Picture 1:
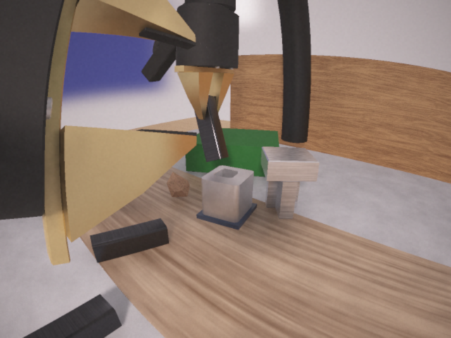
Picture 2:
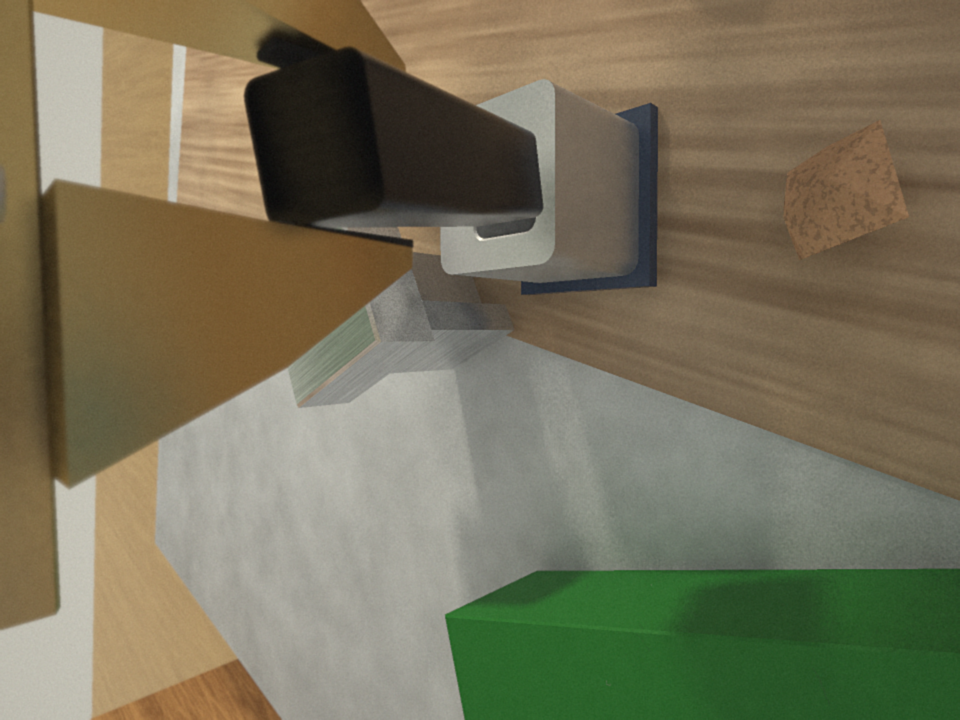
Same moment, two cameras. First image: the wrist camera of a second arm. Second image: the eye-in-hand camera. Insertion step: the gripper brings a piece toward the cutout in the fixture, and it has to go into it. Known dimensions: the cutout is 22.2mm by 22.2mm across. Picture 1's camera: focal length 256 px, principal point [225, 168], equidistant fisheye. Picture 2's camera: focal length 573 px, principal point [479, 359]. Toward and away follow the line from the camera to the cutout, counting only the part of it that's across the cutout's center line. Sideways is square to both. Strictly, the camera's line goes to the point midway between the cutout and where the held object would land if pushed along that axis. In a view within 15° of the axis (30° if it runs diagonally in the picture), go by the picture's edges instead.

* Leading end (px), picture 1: [217, 159]
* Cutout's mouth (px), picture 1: [226, 173]
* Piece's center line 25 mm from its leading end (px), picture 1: [212, 137]
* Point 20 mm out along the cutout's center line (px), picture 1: [226, 155]
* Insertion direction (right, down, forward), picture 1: [-0.01, 0.94, 0.35]
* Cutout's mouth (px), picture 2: [503, 194]
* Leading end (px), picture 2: [500, 180]
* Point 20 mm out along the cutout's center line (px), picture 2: [450, 181]
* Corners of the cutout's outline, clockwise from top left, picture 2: [474, 162], [534, 144], [534, 229], [474, 240]
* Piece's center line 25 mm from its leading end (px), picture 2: [457, 171]
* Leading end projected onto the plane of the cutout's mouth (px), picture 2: [535, 189]
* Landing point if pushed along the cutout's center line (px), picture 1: [217, 171]
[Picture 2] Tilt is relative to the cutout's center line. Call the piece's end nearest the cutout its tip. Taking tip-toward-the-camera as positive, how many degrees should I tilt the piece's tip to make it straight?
23.1 degrees
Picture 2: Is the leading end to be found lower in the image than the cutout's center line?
No
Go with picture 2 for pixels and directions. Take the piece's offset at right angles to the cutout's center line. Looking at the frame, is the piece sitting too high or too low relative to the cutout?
Too high
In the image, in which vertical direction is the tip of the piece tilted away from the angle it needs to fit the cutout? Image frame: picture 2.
Up
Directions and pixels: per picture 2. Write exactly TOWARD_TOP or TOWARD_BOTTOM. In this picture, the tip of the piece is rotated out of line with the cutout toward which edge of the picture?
TOWARD_TOP
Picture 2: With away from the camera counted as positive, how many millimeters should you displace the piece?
10.9 mm
